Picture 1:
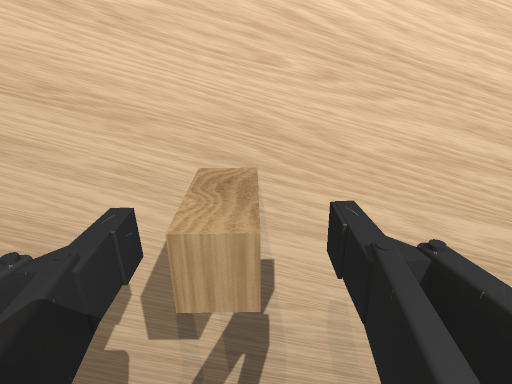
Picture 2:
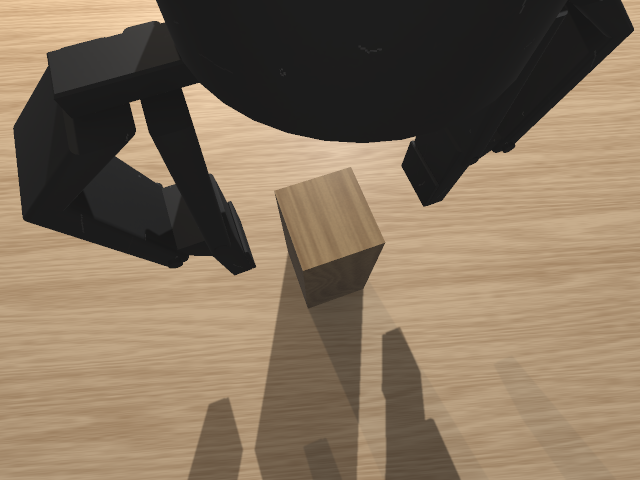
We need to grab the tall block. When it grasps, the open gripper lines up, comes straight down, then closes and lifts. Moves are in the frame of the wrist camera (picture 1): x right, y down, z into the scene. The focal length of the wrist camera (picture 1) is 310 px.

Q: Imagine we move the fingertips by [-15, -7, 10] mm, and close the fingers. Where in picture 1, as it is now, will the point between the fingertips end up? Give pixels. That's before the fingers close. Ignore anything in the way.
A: [201, 210]

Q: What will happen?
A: It's held firmly, and lifts cleanly.

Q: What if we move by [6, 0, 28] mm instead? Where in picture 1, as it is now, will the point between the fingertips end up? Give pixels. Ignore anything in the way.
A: [249, 223]

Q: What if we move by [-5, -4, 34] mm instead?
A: [228, 215]
